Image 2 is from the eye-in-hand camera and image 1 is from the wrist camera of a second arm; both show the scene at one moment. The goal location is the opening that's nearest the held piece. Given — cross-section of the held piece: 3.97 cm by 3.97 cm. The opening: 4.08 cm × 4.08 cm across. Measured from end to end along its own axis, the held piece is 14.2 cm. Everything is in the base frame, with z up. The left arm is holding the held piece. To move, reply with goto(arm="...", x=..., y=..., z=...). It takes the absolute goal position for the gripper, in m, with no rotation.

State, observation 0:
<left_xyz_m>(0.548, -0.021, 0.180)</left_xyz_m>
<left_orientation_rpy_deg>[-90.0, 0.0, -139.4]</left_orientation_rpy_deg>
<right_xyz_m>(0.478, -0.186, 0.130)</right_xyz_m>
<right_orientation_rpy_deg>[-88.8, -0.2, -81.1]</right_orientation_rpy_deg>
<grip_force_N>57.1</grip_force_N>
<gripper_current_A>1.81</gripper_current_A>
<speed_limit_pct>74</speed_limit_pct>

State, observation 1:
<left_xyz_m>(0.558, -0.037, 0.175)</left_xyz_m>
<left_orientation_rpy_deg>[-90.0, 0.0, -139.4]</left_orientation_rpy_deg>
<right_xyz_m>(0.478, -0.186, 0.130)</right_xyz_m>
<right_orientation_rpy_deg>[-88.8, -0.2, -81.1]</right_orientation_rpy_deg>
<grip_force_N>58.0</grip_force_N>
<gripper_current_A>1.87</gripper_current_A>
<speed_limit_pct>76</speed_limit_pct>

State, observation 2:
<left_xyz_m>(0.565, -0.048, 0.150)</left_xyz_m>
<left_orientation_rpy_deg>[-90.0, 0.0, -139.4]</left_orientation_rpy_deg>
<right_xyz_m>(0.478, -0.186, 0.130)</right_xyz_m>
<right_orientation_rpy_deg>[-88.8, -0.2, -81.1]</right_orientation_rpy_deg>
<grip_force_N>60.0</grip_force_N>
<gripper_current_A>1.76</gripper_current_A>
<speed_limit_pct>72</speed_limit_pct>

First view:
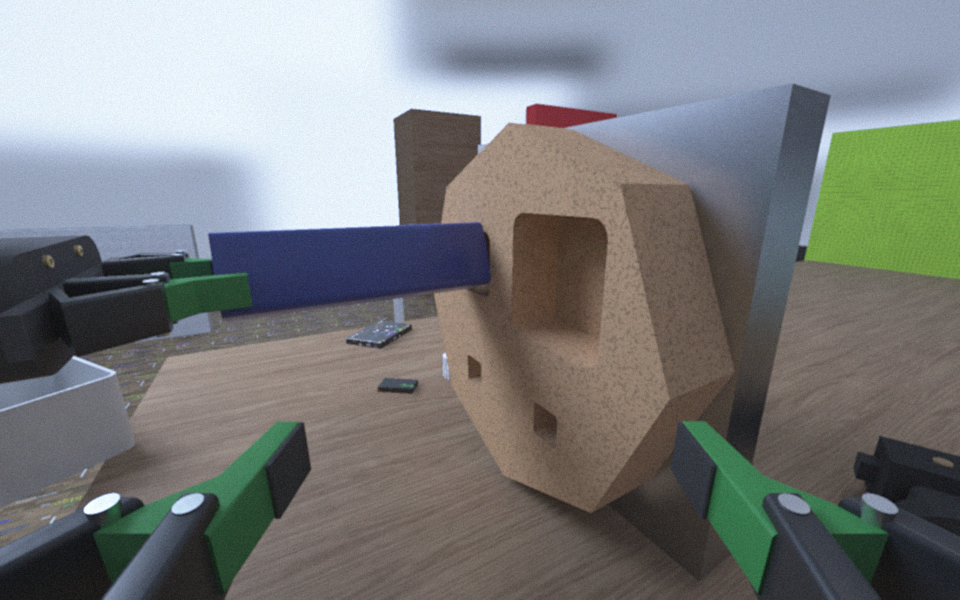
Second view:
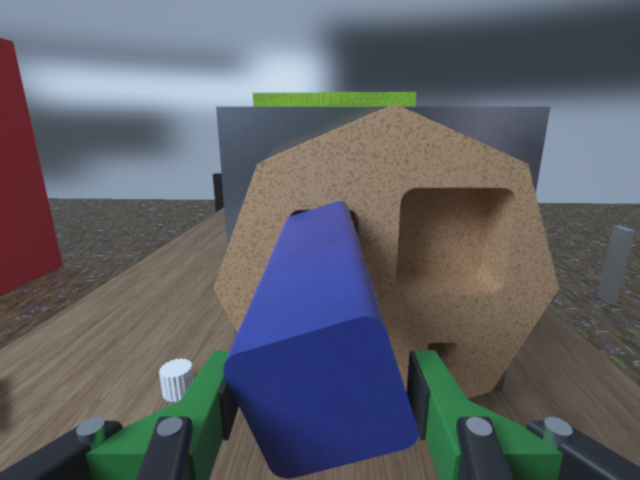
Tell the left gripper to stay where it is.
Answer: goto(arm="left", x=0.565, y=-0.048, z=0.150)
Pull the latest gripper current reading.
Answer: 1.76 A
